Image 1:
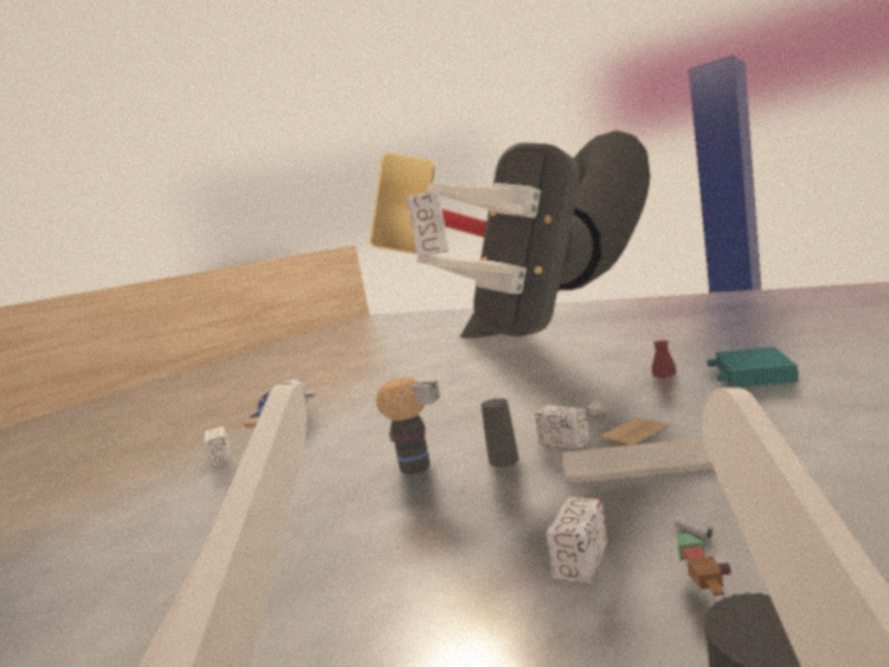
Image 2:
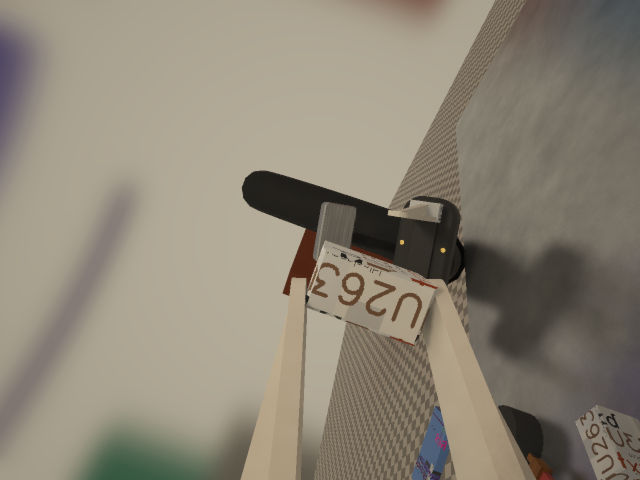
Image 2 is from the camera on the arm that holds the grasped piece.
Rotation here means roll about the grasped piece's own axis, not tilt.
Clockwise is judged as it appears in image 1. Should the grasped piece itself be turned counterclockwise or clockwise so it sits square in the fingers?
Clockwise

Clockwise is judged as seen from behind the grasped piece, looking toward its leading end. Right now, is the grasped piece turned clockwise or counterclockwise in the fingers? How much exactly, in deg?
Clockwise, 19°

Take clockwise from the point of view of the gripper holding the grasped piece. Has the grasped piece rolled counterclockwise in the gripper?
No
